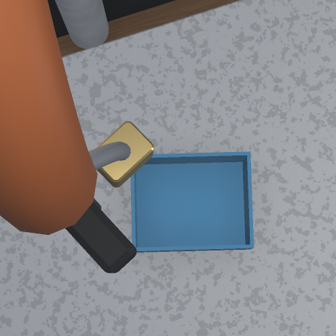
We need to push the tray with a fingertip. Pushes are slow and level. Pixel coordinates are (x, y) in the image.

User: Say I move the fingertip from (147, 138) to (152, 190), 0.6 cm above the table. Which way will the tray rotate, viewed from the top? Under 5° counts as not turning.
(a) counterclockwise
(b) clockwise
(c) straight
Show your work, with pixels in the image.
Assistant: In the image, it goes mostly down.
The center of mass is at (190, 203).
The push's line passes left of the center of mass.
Pushing down, left of the center of mass, turns it counterclockwise.
Answer: a
